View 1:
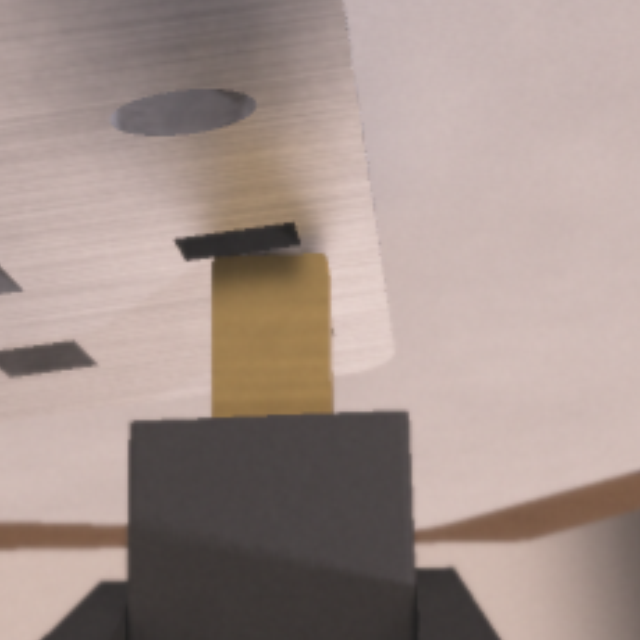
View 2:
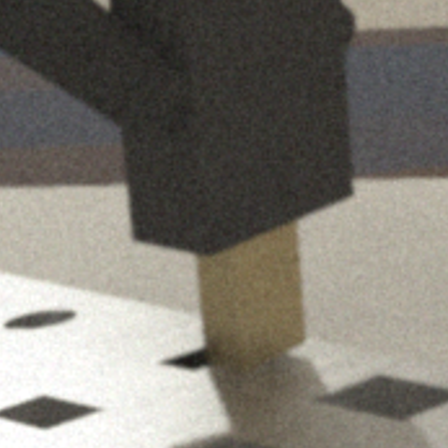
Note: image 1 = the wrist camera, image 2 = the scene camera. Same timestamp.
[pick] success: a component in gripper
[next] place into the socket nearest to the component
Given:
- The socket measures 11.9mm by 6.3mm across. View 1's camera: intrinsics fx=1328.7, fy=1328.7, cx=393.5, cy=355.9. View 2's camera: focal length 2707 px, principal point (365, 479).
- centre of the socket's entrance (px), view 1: (238, 242)
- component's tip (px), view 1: (272, 264)
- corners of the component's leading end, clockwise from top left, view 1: (214, 257), (324, 253), (327, 272), (222, 276)
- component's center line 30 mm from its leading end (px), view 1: (276, 556)
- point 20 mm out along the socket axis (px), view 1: (259, 437)
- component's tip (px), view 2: (256, 354)
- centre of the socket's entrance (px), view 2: (206, 356)
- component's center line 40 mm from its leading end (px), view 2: (229, 30)
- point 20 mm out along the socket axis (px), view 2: (202, 195)
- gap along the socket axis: 0.7 mm
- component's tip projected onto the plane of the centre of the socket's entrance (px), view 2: (256, 359)
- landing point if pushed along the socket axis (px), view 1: (271, 258)
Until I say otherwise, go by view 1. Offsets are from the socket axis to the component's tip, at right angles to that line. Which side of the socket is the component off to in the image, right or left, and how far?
Right, 3.1 mm
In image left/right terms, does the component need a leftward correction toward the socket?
Yes
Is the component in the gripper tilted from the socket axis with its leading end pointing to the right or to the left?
right
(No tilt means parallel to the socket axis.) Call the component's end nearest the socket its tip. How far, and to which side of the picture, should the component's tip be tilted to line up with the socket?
5.3° to the left
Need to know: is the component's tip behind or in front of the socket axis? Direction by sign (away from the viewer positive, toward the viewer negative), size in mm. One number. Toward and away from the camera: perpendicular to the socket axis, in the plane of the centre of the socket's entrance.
5.4
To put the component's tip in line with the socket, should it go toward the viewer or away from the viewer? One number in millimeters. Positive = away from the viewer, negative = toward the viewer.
-5.4
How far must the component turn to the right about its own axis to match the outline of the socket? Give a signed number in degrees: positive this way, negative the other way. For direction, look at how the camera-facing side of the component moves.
-1.7
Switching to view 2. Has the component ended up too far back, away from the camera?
No
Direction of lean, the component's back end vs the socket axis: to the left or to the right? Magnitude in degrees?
left, 3.3°
